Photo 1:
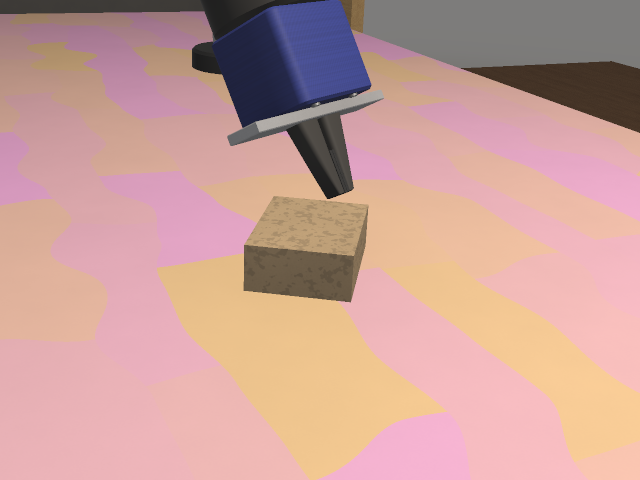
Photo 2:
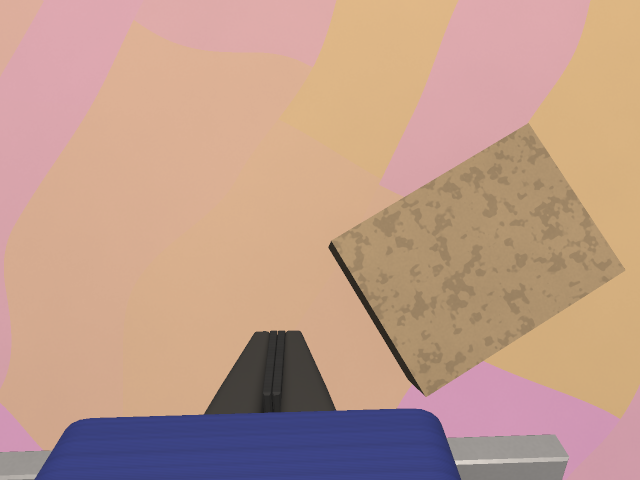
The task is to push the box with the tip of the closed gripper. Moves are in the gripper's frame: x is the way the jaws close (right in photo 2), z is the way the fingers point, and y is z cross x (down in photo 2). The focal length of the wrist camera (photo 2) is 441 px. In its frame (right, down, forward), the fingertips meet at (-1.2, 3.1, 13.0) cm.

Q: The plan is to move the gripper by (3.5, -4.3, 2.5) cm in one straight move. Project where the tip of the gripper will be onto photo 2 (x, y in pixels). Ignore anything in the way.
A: (389, 177)

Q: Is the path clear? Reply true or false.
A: false

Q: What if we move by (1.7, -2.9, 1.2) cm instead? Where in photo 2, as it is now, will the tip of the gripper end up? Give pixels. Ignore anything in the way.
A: (333, 237)

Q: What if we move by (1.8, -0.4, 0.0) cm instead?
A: (339, 332)

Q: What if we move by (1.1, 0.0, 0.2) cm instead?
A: (314, 340)

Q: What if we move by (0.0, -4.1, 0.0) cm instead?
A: (270, 214)
